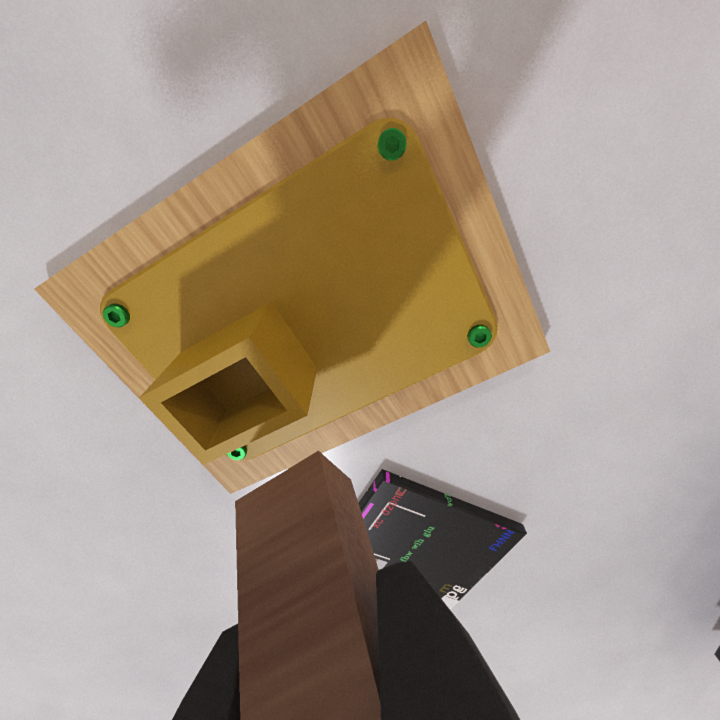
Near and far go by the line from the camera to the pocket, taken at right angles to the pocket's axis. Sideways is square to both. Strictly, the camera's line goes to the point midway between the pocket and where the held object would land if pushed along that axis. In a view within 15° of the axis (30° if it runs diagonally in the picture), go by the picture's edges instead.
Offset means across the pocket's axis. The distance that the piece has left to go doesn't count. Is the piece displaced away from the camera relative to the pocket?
Yes
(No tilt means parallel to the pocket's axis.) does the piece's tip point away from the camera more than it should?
no
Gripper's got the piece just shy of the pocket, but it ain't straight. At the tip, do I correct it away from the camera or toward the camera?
Away
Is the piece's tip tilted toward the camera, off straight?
Yes.
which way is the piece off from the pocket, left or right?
right
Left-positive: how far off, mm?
-20.3 mm
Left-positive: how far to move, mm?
20.3 mm
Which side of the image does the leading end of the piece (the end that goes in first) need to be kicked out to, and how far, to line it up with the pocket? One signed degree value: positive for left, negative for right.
-18°
